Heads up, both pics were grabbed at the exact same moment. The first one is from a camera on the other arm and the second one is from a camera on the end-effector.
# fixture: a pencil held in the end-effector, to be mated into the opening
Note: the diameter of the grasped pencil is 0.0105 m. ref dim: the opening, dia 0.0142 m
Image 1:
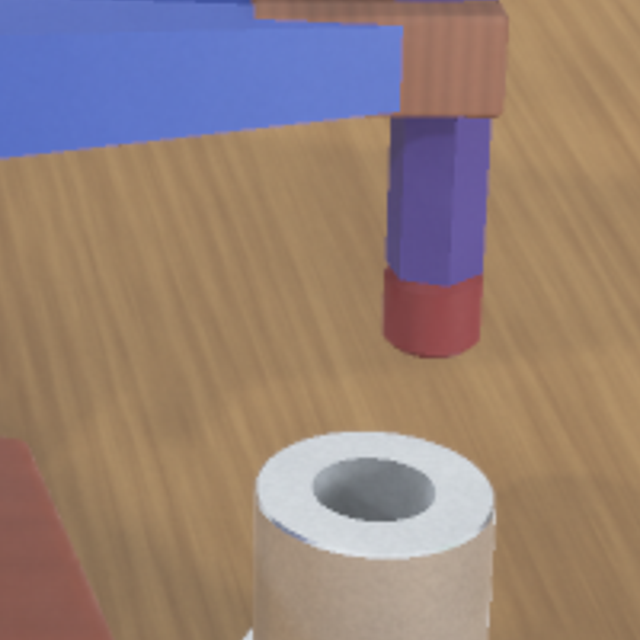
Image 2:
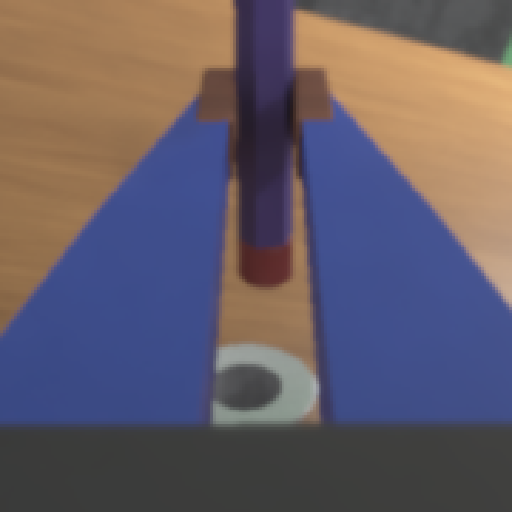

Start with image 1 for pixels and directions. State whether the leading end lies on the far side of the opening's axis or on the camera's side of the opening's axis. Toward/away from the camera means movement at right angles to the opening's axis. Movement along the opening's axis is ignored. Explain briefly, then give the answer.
Image 1: leading end at [430, 341], opening at [373, 489]
Image 2: leading end at [265, 276], opening at [245, 386]
Let g be the gap along the axis, d the offset away from image 1's camera, and s the offset to the right in image 1
s ≈ 5.6 mm
In image 1 it looks 16.4 mm out along the axis: 0.86 g + 0.52 d - 0.01 s = 16.4
In image 2 it looks 4.1 mm across the axis (right is positive): -0.99 d + 0.11 s = 4.1
Solving: g = 21.3 mm, d = -3.5 mm
Final answer: Camera's side
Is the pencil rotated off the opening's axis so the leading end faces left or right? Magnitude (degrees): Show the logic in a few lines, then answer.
Leading end at [430, 341]
20 mm back along its center line: [438, 171]
If it were straight, that would be at [438, 171]
The difference has a component of 0.0 px right
At about 9.71 px/mm, that's 0.0 / 9.71 = 0.0 mm
Its back end leans asin(0.0 / 20) = 0° that way
Final answer: 0°
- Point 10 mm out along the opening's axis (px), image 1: [376, 413]
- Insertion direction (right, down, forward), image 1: [0.04, 0.93, 0.38]
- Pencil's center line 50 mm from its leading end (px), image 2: [264, 24]
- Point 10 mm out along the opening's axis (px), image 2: [244, 343]
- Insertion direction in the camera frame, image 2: [0.01, 0.92, 0.38]
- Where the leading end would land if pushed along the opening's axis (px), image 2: [265, 369]
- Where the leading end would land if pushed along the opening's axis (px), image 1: [422, 508]
